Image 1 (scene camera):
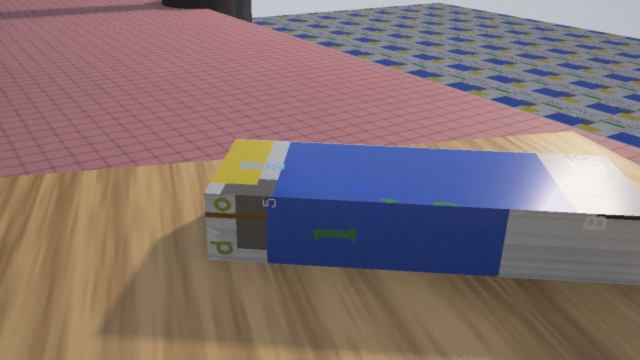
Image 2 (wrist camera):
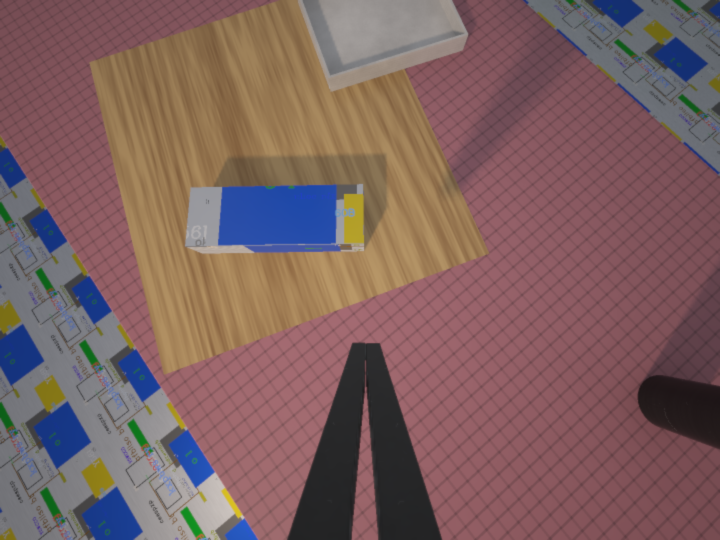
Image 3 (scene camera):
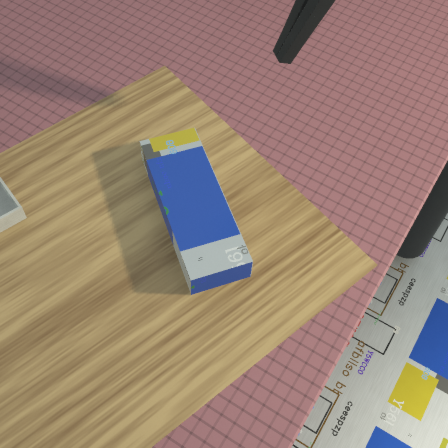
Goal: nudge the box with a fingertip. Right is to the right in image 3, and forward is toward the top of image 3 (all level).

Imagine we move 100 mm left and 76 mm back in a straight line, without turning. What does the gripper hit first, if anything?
Nothing
